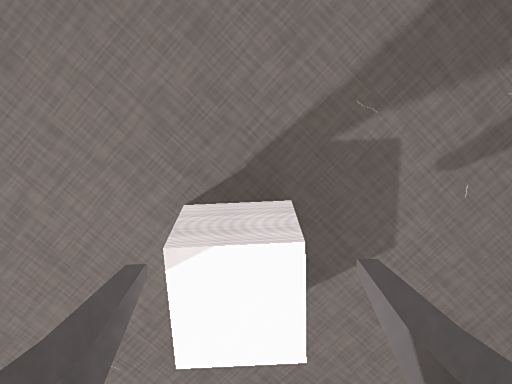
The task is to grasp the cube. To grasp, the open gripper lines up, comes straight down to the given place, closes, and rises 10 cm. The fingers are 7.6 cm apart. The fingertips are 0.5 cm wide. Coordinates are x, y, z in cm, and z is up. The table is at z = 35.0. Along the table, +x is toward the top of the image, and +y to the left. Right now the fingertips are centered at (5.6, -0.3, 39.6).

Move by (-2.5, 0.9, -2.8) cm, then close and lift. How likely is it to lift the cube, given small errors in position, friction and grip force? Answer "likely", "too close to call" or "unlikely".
likely

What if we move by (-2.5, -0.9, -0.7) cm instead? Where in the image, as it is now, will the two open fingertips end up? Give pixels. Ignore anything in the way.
(180, 317) and (371, 313)

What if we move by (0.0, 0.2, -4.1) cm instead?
(164, 228) and (330, 224)
